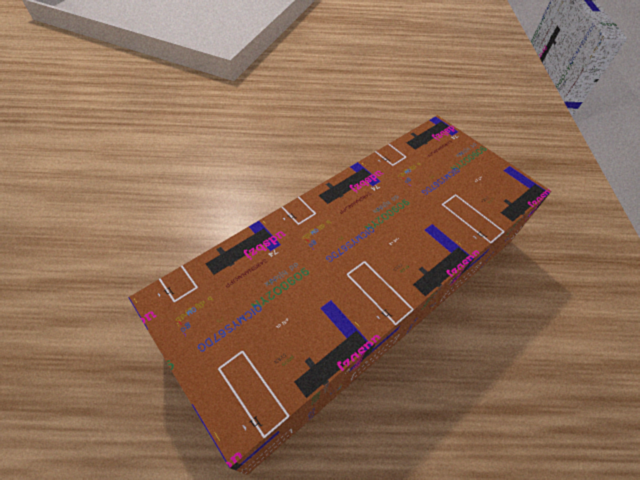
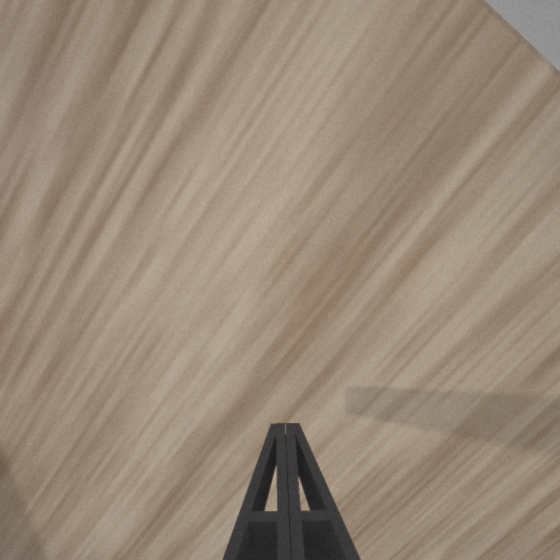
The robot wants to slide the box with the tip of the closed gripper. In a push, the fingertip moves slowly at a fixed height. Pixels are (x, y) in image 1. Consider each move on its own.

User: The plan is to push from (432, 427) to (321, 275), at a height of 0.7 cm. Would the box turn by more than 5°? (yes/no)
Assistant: yes

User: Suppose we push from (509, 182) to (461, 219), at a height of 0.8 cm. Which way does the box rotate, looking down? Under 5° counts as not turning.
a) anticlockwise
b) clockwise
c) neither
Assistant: c

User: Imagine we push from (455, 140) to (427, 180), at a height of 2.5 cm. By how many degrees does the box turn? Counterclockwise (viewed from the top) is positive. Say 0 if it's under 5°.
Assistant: 0
